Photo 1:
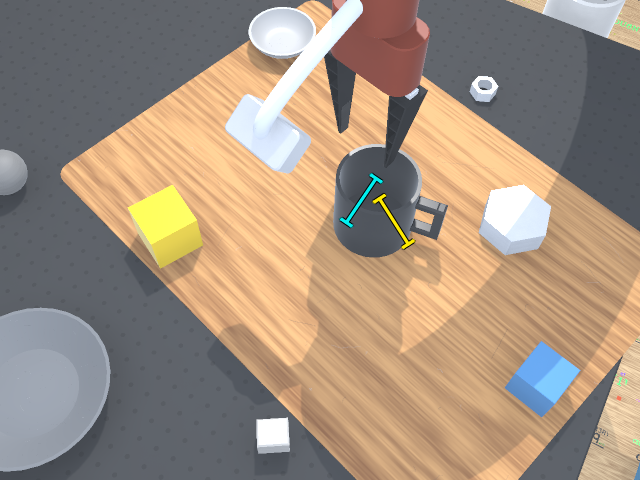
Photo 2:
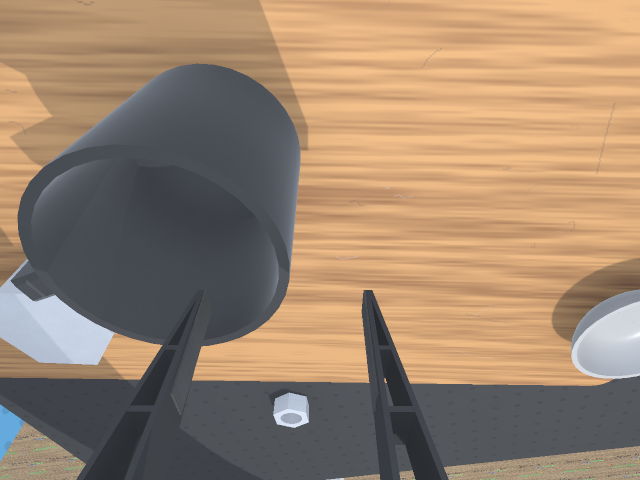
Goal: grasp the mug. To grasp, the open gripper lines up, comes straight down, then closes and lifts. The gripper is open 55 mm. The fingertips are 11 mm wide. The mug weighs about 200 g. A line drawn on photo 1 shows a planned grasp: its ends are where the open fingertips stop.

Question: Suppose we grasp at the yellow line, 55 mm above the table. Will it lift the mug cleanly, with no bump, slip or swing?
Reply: Yes.
